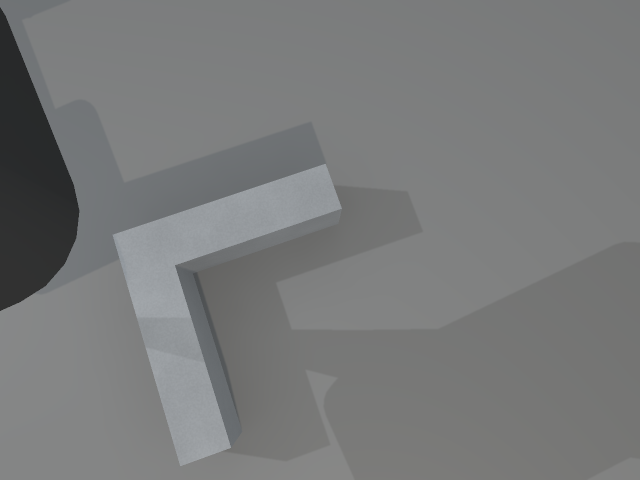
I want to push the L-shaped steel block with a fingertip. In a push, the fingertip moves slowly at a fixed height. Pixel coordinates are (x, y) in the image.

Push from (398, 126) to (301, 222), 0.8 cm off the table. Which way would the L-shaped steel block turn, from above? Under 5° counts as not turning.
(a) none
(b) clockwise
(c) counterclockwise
a
